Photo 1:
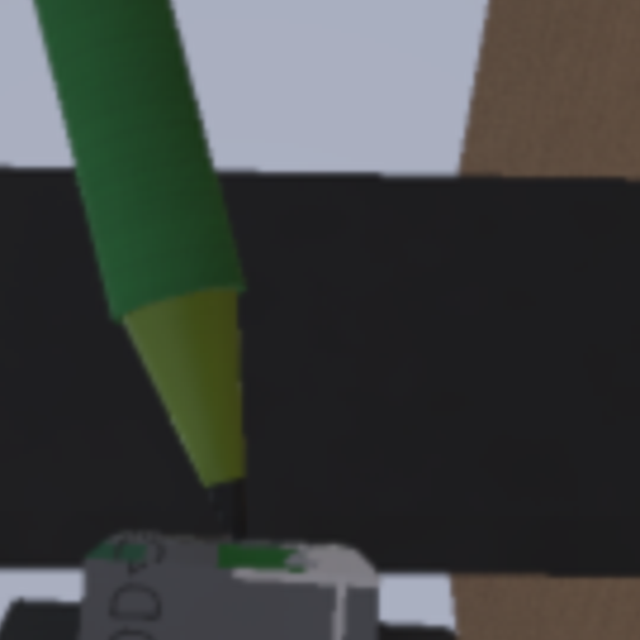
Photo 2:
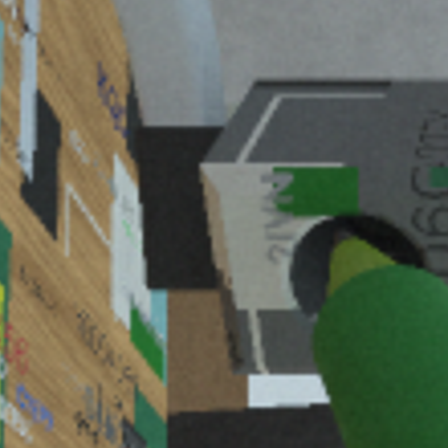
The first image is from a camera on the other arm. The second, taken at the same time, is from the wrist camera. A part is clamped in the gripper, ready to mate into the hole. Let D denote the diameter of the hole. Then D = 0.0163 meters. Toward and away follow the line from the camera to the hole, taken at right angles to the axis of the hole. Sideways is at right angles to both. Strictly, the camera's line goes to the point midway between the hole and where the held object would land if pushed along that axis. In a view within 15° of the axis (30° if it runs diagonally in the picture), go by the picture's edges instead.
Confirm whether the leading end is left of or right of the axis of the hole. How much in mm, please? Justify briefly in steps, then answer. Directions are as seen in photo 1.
Leading end at (240, 541), hole at (229, 541)
Gap along the axis ≈ 0.4 mm
Pushed straight in, it lands at (239, 544)
Its miss has a component of 10.3 px right
Scale that way ≈ 8.58 px/mm
Offset = 10.3 / 8.58 = 1.2 mm
=> 1.2 mm right
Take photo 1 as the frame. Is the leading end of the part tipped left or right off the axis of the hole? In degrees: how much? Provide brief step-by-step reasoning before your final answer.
Leading end at (240, 541)
50 mm back along its center line: (132, 119)
If it were straight, that would be at (267, 105)
The difference has a component of 134.1 px left
At about 8.65 px/mm, that's 134.1 / 8.65 = 15.5 mm
Its back end leans asin(15.5 / 50) = 18° that way, so its leading end points right
=> 18 degrees right
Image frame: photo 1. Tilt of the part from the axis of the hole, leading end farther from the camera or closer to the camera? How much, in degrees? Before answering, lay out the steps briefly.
If it were straight, the part would be seen about 88° from end-on
It's seen about 88° from end-on
Its back end leans 88 - 88 = 0°
=> 0 degrees
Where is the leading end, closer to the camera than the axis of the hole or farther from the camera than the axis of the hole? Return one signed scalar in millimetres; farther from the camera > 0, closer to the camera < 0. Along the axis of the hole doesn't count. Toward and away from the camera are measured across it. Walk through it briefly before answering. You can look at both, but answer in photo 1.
Photo 1: leading end at (240, 541), hole at (229, 541)
Photo 2: leading end at (341, 235), hole at (357, 283)
Let g be the gap along the axis, d the offset away from photo 1's camera, and s the offset to the right in photo 1
s ≈ 1.2 mm
In photo 1 it looks 0.2 mm out along the axis: 1.0 g + 0.04 d = 0.2
In photo 2 it looks -4.5 mm out along the axis: 0.43 g + 0.84 d + 0.34 s = -4.5
Solving: g = 0.4 mm, d = -6.1 mm
=> -6.1
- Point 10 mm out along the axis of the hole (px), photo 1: (235, 457)
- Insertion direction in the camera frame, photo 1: [-0.06, 1.00, -0.03]
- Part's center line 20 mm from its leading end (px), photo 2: (375, 307)
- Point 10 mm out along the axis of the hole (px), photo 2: (345, 320)
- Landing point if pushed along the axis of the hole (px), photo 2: (341, 234)
